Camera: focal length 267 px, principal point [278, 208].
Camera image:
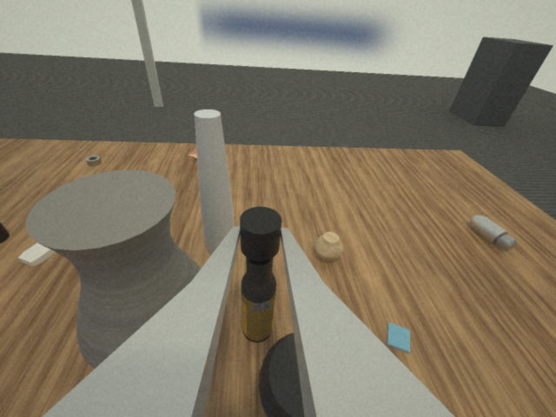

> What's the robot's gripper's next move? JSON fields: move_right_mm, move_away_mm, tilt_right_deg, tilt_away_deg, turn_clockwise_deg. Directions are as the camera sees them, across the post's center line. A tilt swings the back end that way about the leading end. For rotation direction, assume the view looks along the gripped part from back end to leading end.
{"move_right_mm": 0.0, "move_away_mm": -0.1, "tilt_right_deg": 0, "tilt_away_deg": 0, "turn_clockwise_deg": 0}
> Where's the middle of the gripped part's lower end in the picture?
[260, 246]
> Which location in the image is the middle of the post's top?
[259, 256]
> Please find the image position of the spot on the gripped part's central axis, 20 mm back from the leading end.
[260, 220]
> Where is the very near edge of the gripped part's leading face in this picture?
[259, 261]
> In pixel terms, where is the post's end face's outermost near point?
[259, 266]
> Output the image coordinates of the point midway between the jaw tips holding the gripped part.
[260, 230]
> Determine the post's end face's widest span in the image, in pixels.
27 px
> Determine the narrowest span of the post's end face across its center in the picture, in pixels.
21 px
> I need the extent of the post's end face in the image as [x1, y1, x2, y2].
[245, 246, 273, 266]
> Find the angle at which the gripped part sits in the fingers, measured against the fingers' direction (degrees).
69°
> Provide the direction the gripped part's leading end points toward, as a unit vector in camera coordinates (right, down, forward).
[-0.06, 0.78, 0.62]
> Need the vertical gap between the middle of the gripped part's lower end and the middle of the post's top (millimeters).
7.9 mm
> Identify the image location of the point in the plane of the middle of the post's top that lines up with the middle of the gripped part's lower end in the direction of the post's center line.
[259, 255]
